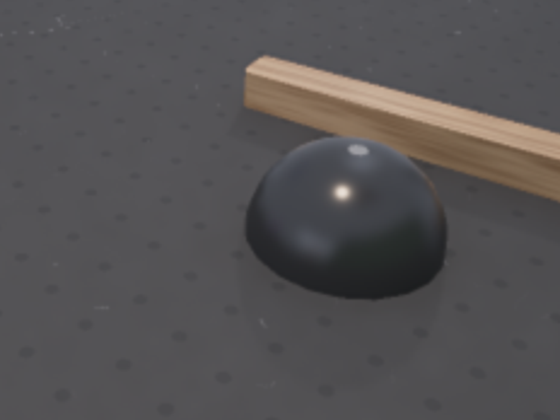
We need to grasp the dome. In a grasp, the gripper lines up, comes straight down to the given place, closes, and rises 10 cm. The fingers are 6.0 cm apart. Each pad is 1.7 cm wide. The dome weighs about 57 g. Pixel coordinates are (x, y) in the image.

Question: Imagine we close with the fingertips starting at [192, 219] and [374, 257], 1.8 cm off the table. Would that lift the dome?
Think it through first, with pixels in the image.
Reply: Way in: a finger hits the dome at [379, 234].
Answer: No.
